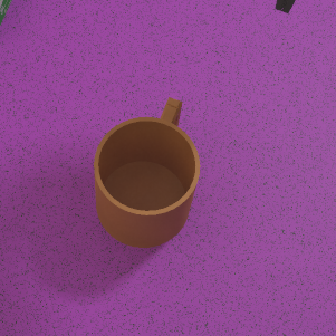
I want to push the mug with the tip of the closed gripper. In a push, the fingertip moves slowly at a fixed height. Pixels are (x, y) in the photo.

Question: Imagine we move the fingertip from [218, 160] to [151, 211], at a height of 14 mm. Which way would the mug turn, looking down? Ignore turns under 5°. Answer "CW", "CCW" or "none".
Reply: CW
